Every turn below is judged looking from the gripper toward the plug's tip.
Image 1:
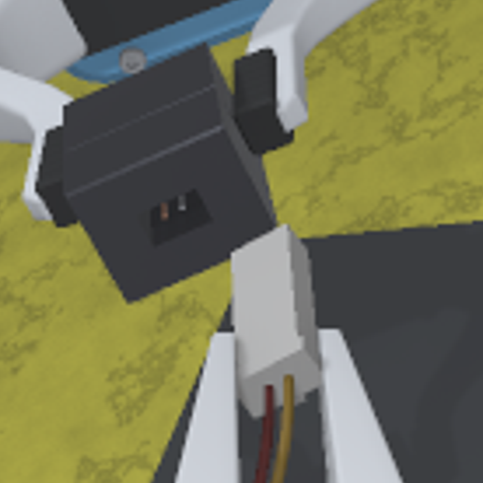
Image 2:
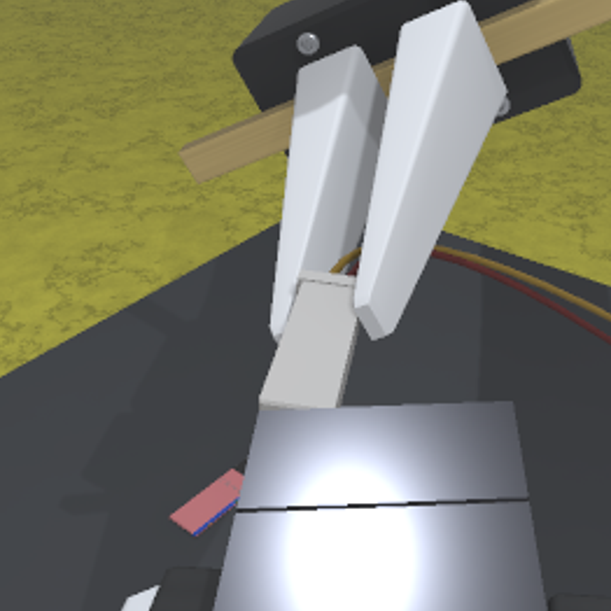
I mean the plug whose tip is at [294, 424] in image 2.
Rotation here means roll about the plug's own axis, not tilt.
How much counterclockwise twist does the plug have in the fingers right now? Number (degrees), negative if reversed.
31
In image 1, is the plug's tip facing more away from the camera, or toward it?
Away
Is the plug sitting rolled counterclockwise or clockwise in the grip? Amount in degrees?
31 degrees counterclockwise
